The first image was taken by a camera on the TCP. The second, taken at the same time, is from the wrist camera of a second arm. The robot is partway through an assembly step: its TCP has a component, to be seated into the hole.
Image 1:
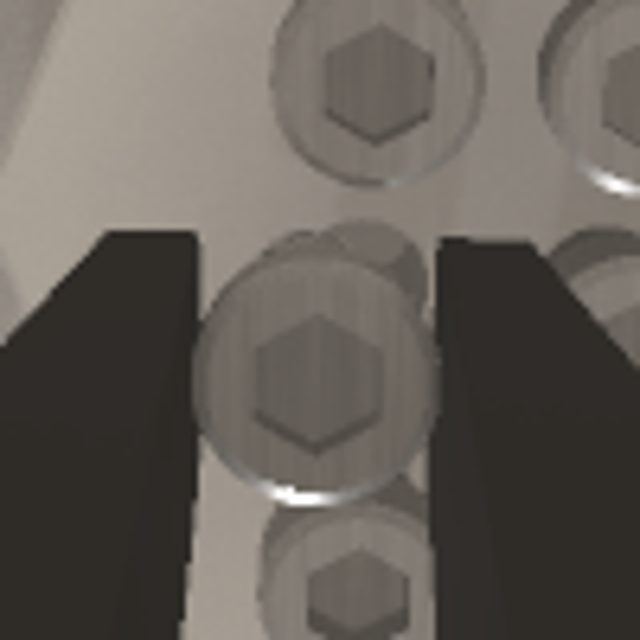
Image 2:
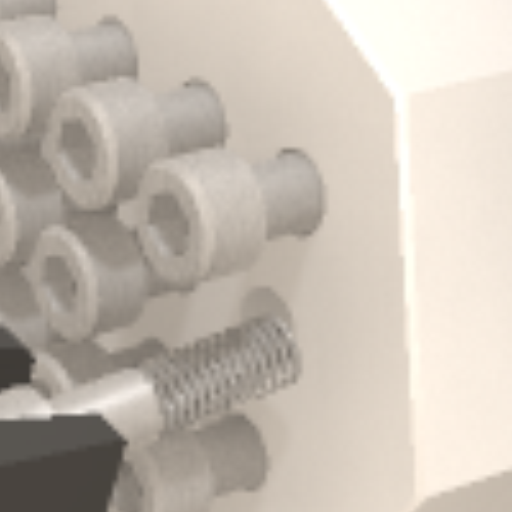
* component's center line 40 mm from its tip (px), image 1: (315, 375)
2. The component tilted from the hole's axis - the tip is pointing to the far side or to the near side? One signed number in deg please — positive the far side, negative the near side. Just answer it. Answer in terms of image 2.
-5
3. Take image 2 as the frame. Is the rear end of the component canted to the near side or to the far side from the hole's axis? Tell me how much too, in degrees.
far side, 5°
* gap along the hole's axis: 1.8 mm
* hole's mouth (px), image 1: (361, 285)
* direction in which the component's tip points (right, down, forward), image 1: [-0.02, -0.15, 0.99]
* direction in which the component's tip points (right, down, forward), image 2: [0.89, -0.36, 0.28]
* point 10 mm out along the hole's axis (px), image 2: (204, 345)
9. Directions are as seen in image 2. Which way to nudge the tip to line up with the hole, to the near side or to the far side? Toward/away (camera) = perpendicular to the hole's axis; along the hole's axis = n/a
far side
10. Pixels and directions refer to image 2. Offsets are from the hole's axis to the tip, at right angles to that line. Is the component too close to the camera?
Yes.
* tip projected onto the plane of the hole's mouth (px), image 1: (307, 283)
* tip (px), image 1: (307, 289)
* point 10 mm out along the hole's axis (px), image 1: (364, 318)
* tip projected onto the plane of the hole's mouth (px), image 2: (289, 345)
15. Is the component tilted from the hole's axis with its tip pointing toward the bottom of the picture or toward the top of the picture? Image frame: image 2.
up
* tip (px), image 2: (277, 348)
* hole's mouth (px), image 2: (267, 328)
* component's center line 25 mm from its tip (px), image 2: (111, 416)
